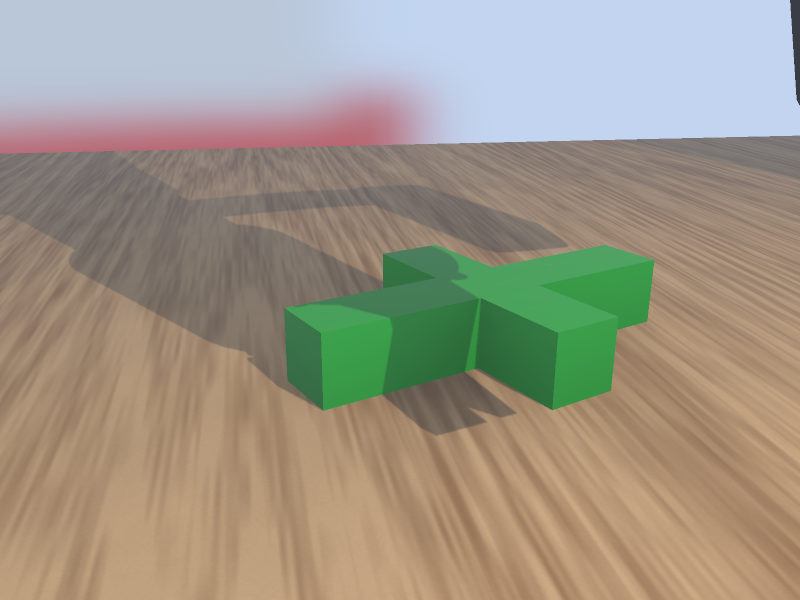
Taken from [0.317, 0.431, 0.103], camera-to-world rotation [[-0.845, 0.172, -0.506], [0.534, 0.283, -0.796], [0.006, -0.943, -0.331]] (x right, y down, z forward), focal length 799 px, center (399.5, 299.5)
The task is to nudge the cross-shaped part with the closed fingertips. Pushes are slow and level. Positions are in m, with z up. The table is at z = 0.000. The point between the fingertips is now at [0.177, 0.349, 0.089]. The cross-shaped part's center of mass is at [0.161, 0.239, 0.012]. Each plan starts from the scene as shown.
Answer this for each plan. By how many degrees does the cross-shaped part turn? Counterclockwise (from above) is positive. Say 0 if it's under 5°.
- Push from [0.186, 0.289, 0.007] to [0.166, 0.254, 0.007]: 9
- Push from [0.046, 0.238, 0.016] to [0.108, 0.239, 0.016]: 0
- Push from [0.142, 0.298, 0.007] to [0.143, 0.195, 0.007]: 45
